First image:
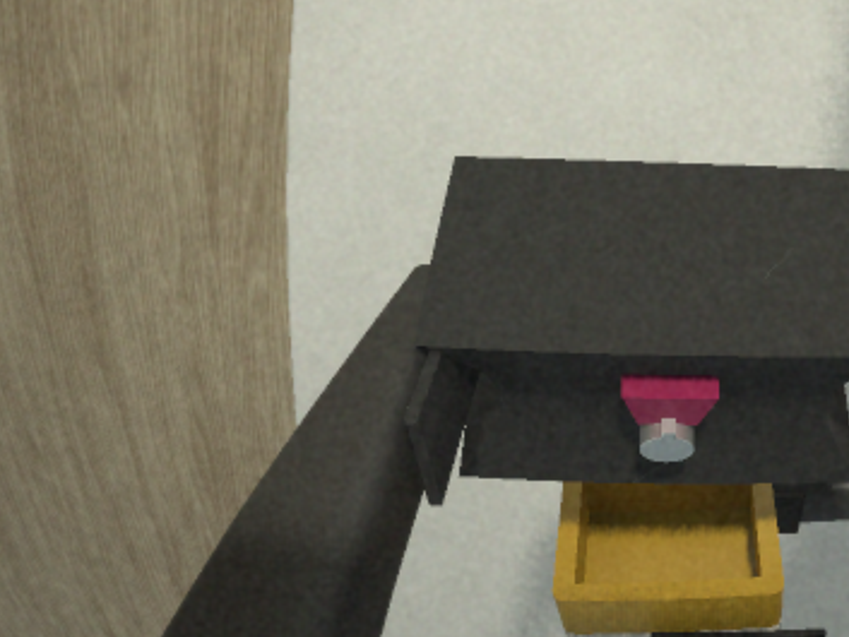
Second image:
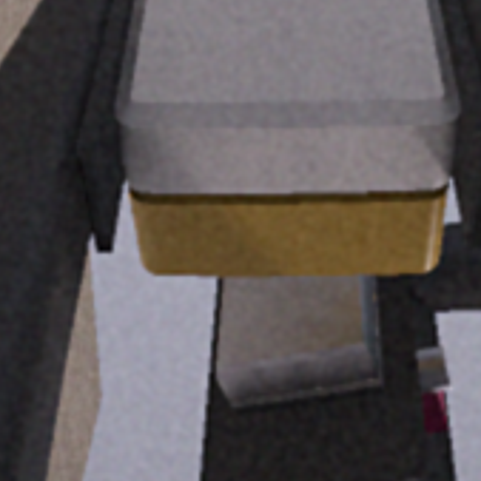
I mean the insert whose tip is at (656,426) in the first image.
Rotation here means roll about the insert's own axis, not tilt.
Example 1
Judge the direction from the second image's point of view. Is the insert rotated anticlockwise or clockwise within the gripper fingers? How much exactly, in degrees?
0°
